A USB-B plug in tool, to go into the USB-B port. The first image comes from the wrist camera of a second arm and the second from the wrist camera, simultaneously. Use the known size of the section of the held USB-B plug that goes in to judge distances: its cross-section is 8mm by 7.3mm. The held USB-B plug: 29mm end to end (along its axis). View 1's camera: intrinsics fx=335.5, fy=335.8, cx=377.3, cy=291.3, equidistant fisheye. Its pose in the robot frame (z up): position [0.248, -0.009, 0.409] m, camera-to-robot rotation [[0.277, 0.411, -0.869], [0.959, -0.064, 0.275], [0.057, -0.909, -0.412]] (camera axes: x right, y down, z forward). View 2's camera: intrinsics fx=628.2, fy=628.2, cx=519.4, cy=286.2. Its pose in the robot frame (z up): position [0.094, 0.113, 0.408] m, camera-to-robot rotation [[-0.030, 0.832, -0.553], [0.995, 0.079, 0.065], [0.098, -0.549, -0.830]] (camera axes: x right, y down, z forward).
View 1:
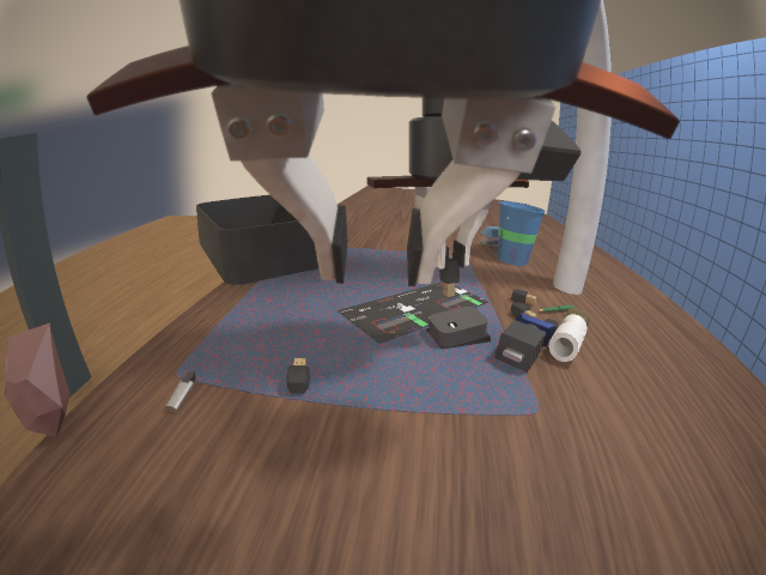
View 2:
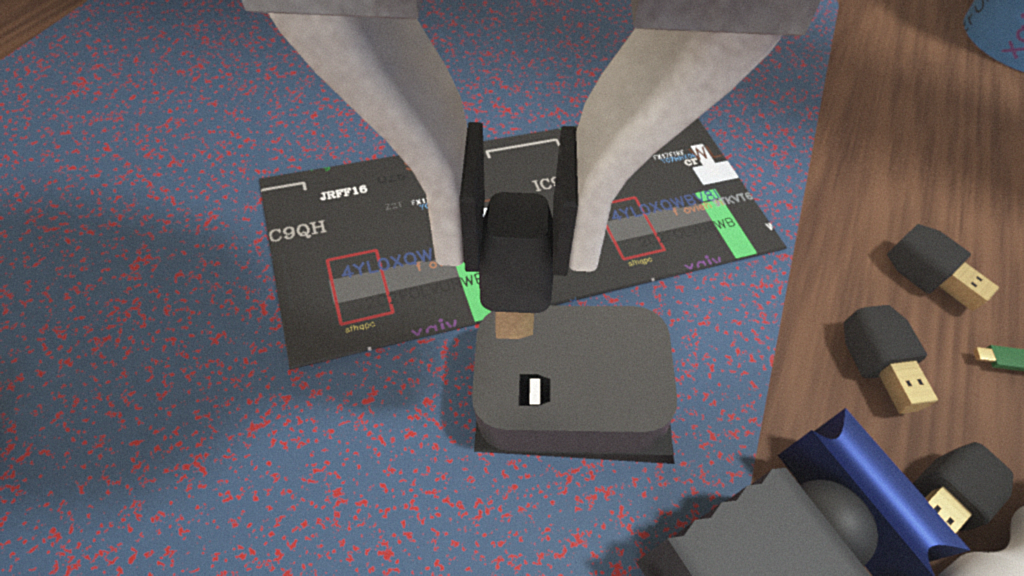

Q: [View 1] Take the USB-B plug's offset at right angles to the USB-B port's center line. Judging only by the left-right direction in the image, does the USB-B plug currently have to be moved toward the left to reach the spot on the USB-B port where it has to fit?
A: No
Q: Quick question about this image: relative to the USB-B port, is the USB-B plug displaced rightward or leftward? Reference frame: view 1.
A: It's displaced leftward.
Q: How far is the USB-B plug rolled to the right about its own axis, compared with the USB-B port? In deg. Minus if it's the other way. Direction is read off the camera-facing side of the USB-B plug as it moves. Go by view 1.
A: 0
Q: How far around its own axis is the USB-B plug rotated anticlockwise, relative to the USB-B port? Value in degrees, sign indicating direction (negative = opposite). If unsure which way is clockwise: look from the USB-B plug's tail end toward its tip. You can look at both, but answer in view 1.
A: 0
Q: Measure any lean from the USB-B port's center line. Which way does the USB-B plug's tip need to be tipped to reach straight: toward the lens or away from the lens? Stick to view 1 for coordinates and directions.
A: Away from the lens, by 9°.
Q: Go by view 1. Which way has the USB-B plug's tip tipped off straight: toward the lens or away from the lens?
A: Toward the lens, by 9°.
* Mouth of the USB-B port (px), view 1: [452, 324]
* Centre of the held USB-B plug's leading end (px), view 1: [449, 295]
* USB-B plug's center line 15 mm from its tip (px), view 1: [449, 277]
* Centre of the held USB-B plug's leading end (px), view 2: [514, 323]
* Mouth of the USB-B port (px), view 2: [534, 389]
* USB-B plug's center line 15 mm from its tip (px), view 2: [516, 272]
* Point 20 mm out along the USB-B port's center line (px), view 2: [533, 350]
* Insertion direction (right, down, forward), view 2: [0.04, 0.55, 0.83]
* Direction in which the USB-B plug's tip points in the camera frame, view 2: [-0.02, 0.67, 0.74]
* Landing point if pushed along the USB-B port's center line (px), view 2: [520, 385]
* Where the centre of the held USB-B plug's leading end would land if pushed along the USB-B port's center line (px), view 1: [448, 325]
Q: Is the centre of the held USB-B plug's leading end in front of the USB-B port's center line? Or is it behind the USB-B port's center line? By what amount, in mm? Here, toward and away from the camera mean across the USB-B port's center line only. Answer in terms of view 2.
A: 2 mm behind
